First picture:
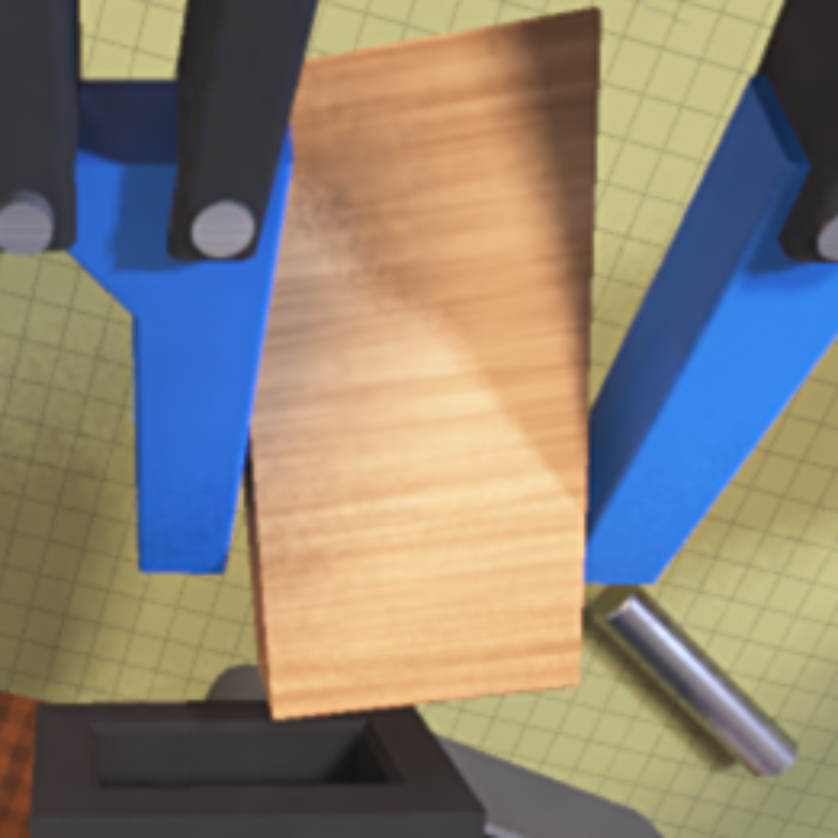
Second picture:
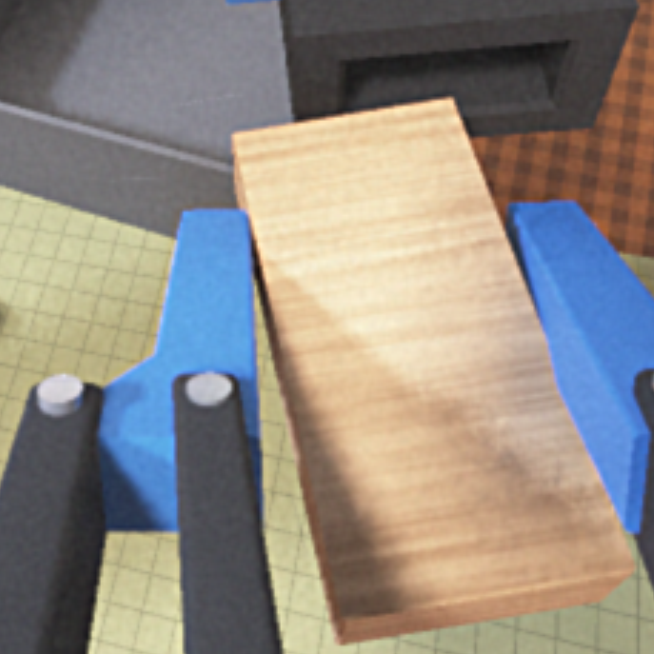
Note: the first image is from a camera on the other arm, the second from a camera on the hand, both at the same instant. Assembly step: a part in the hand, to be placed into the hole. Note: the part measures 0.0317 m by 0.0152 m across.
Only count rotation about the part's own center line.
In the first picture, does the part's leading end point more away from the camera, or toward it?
Away
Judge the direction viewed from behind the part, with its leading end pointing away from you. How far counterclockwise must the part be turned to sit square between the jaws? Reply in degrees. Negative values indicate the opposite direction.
0
